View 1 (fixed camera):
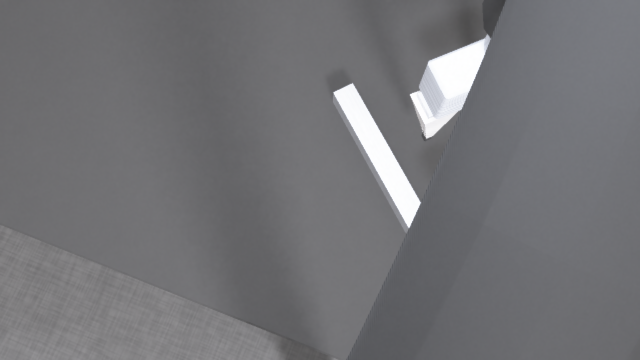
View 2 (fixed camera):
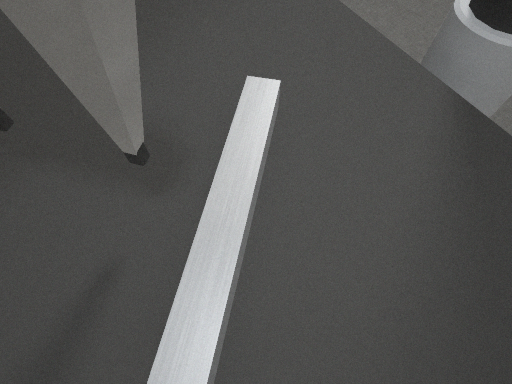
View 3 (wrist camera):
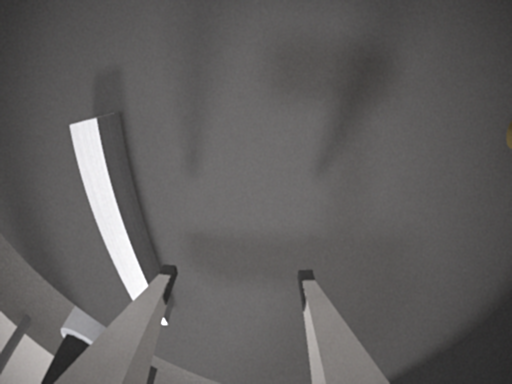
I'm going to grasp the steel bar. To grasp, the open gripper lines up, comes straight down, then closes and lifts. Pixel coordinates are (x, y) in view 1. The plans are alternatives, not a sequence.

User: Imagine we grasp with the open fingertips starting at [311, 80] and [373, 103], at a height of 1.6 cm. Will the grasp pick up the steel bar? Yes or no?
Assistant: No

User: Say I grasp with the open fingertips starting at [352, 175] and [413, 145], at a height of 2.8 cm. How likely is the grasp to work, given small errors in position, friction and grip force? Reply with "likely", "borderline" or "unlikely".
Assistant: unlikely

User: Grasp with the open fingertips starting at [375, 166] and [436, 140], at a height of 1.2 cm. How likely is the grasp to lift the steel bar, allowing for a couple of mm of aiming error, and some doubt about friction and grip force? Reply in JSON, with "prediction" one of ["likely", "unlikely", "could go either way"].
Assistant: {"prediction": "unlikely"}

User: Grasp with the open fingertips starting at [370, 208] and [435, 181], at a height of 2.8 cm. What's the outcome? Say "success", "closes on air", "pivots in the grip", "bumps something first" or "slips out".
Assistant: closes on air

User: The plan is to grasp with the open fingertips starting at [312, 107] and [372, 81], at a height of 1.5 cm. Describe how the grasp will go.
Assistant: It swings in the fingers, since they grip too far from its center of mass.

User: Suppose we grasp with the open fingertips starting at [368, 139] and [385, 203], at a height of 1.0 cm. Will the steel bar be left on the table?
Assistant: Yes.

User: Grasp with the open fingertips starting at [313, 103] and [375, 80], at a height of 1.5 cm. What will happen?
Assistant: It swings in the fingers, since they grip too far from its center of mass.

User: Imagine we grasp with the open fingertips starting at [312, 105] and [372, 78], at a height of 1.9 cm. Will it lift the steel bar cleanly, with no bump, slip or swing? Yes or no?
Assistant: No
